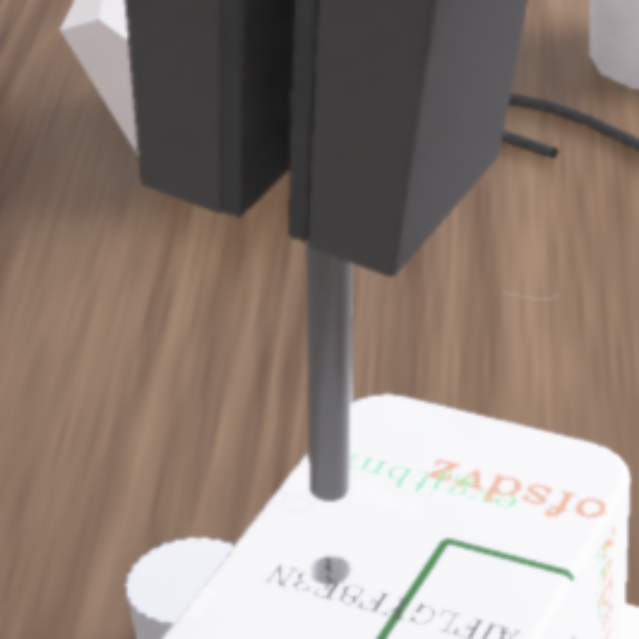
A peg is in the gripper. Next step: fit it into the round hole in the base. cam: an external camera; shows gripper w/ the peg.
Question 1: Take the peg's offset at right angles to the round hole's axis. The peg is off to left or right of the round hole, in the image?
Right
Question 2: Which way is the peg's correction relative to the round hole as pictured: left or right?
Left
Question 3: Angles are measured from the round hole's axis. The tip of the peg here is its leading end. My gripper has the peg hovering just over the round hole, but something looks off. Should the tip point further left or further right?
Further right.
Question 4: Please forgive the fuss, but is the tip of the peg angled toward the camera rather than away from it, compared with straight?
No
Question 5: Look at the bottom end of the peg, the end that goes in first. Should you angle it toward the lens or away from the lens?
toward
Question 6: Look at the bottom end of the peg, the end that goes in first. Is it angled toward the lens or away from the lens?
away
